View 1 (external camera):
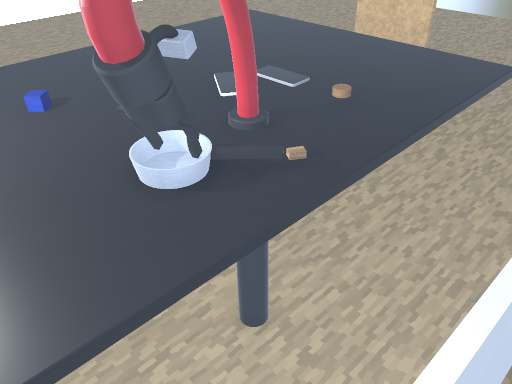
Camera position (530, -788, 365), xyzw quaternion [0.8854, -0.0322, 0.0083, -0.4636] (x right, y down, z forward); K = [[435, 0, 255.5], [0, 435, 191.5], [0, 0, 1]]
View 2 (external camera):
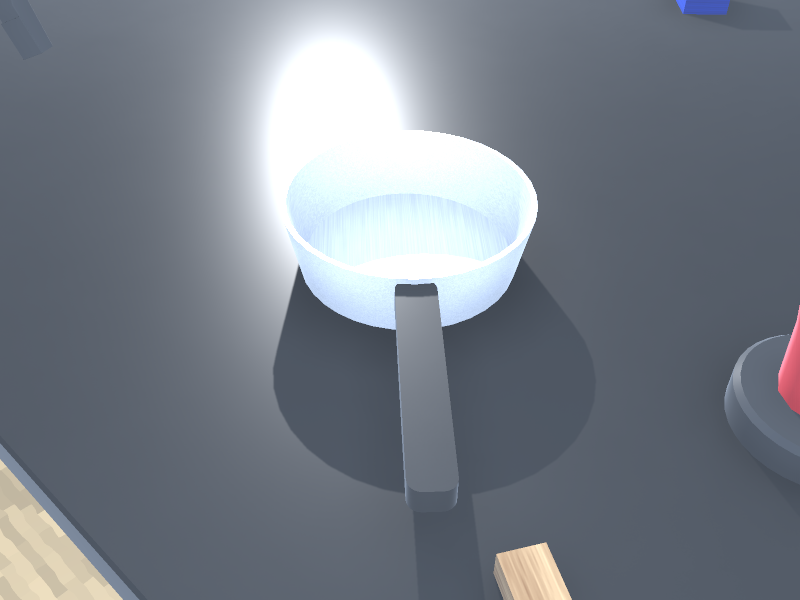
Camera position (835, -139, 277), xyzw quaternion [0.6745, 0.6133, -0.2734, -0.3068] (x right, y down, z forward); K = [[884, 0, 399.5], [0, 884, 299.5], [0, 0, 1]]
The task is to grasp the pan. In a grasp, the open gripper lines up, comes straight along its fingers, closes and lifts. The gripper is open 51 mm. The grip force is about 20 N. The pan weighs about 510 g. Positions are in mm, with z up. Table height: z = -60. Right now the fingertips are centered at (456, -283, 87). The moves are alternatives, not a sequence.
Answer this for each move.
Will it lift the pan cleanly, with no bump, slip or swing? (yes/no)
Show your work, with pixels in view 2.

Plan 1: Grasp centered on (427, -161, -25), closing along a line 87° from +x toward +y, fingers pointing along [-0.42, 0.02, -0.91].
Open fingertips: (242, 229) and (332, 227)
Their height above the table: 35 mm
Way in: clear.
The fingers overlap it by 13 mm from their tips.
Width at the pads: 9 mm
Once gripped, the pads press on it about 10° from head-on.
Weight: about 510 g
Center of mass: (408, 246)
That's more twist than the pads can resist.
Answer: no

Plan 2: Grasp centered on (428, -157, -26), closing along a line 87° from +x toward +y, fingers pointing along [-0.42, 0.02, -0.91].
Open fingertips: (247, 231) and (338, 229)
Their height above the table: 34 mm
Way in: clear.
The fingers overlap it by 14 mm from their tips.
Width at the pads: 9 mm
Once gripped, the pads press on it about 20° from head-on.
Weight: about 510 g
Center of mass: (408, 246)
That's more twist than the pads can resist.
Answer: no
